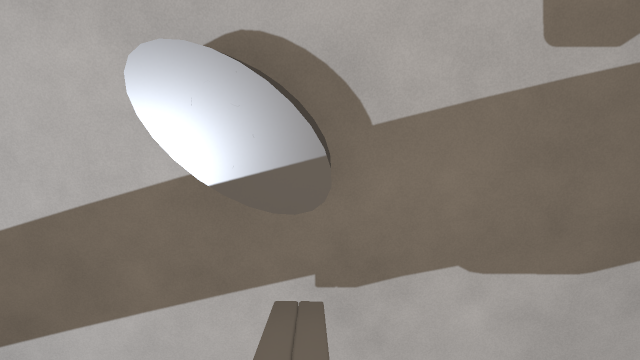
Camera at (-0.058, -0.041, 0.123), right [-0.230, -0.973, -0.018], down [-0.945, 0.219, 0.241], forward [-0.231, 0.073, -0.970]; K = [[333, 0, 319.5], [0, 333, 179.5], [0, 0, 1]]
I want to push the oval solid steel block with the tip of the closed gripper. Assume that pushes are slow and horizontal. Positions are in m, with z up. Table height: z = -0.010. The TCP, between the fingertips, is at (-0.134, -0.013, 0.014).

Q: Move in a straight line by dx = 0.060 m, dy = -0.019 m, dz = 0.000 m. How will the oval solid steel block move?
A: It slides, and turns counterclockwise by about 25° (seen from above).
